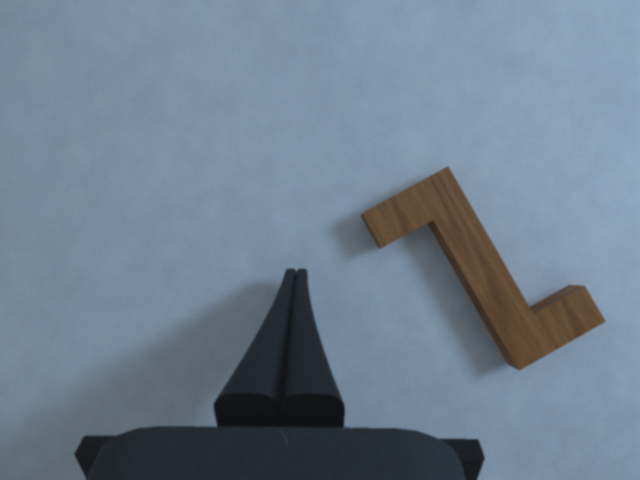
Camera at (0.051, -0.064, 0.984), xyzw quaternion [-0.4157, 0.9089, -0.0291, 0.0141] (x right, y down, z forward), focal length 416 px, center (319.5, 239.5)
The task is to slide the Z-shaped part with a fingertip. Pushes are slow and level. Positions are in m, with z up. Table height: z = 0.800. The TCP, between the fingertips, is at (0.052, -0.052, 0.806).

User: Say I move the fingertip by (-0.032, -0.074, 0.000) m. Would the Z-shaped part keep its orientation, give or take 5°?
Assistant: No.

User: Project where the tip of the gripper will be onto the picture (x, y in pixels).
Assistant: (475, 224)

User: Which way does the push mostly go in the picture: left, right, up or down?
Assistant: right

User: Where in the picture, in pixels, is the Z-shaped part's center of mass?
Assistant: (478, 266)

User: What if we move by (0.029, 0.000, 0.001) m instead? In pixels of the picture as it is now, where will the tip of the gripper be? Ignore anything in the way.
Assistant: (253, 230)

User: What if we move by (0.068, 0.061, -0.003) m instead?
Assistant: (88, 254)

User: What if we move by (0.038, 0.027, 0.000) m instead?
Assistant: (191, 255)

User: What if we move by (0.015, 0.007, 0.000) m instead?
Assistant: (261, 266)

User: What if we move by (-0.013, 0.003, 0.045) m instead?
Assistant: (308, 324)
